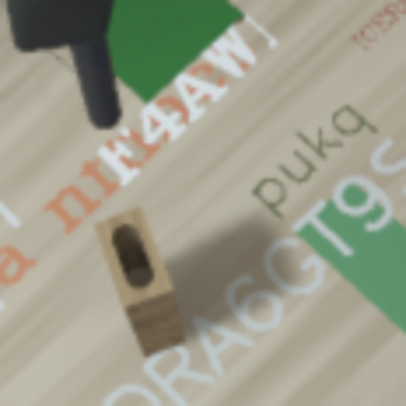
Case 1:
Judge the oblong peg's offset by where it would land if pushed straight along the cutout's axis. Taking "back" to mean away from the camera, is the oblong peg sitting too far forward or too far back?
too far back

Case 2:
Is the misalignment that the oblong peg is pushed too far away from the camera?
Yes

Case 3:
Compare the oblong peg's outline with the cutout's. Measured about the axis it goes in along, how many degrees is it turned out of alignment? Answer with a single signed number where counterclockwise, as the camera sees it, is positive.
-8 degrees

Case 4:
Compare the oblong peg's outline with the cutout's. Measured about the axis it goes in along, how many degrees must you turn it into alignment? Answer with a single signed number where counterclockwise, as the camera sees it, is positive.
+8 degrees

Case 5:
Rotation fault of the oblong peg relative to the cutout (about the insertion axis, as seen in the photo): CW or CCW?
CW

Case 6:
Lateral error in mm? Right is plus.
2.9 mm

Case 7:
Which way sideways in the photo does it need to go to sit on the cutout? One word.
left
